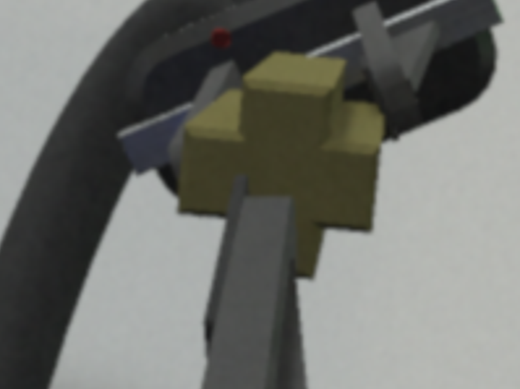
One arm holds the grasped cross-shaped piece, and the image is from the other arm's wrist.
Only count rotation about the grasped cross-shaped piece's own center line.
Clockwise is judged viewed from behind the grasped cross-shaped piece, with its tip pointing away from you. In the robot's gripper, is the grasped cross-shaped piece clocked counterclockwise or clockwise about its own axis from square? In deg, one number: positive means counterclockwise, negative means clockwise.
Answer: 29
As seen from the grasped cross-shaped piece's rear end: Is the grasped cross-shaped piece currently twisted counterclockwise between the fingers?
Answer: yes
